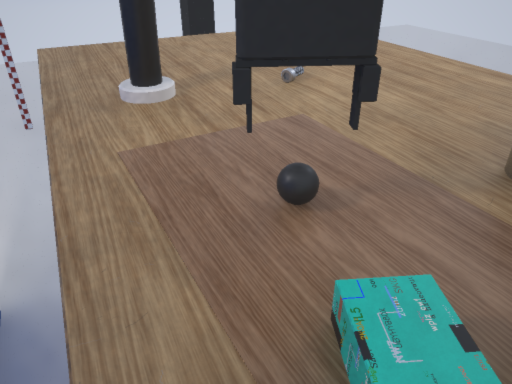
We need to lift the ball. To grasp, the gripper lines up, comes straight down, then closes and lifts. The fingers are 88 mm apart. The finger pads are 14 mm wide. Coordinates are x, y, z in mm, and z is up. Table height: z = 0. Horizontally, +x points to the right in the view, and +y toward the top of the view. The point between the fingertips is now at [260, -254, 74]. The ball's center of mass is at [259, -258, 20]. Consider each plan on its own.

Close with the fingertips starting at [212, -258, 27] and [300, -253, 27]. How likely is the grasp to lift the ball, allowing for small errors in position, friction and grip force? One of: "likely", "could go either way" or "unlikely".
could go either way

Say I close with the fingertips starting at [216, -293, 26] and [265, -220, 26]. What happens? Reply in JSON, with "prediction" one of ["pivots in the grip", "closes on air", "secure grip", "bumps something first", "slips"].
{"prediction": "slips"}

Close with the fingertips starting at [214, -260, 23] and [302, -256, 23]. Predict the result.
It's held firmly, and lifts cleanly.

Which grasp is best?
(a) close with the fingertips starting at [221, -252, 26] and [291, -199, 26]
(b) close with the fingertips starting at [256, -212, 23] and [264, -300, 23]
(b)

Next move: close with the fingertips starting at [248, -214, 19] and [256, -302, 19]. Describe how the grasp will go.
It's held firmly, and lifts cleanly.

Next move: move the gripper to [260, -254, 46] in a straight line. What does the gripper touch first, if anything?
Nothing

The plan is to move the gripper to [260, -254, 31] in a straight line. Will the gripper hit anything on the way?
No
